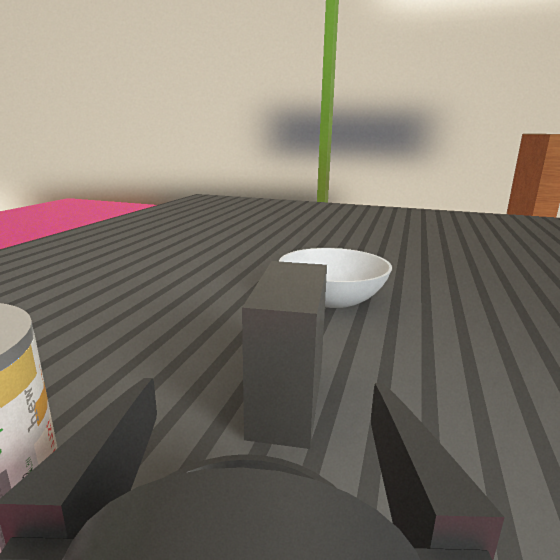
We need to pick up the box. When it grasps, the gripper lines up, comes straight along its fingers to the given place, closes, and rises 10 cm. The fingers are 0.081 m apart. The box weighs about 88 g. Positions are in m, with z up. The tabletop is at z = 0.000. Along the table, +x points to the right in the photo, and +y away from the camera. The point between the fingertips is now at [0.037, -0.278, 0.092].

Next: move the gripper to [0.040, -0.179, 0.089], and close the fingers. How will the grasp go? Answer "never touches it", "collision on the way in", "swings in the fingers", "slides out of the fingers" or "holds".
holds

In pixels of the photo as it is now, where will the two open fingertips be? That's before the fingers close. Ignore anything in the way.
[206, 301] and [342, 304]
